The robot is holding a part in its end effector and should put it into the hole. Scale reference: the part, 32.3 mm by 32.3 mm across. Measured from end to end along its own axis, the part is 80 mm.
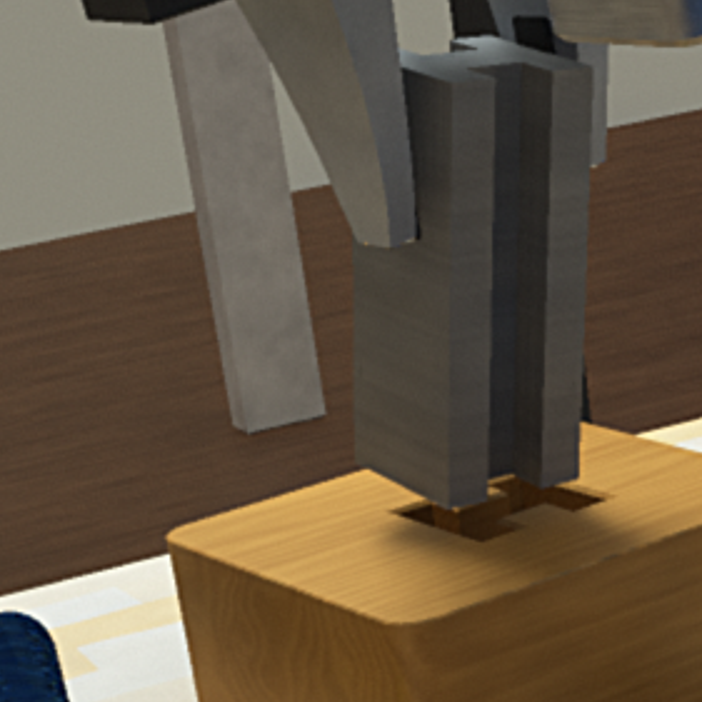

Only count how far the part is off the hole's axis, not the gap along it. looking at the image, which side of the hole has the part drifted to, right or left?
left
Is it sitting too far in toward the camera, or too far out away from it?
Too far in toward the camera
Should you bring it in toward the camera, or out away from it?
Out away from it
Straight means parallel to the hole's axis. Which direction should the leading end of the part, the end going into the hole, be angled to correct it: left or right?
right
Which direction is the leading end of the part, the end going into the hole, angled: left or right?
left
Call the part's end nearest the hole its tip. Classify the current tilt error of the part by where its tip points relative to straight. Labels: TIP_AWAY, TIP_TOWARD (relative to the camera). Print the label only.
TIP_AWAY
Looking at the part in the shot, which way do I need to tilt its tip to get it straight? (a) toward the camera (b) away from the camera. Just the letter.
a
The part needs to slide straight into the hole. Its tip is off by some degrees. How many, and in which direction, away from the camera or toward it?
4 degrees, away from the camera.
